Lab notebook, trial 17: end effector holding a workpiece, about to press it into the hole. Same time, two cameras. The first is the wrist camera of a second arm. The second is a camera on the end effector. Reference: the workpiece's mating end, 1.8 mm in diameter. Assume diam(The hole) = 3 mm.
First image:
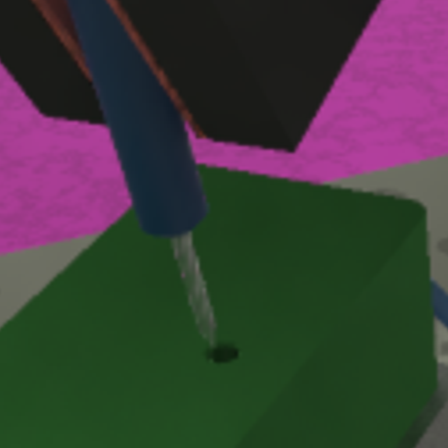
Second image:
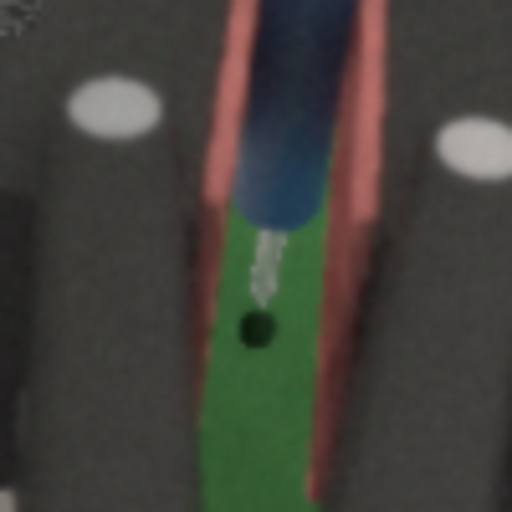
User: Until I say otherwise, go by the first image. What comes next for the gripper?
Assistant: Swing the workpiece's rear end 4° to the right and 5° further from the camera, pivoting on its tip. Move the workpiece 1 mm to the right and 1 mm further from the camera. Then slide it straight in.
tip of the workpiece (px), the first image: [213, 347]
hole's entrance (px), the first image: [222, 352]
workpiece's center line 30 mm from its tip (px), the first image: [136, 90]
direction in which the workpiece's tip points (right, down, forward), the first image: [0.21, 0.69, 0.69]
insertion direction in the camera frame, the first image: [0.15, 0.77, 0.62]
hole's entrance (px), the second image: [256, 327]
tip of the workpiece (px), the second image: [261, 304]
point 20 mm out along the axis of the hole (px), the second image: [272, 225]
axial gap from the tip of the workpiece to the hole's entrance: 1 mm
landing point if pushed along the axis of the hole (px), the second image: [260, 311]
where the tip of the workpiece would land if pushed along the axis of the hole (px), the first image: [215, 359]

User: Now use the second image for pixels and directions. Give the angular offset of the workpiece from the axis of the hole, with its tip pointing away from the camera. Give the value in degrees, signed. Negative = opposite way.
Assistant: -7
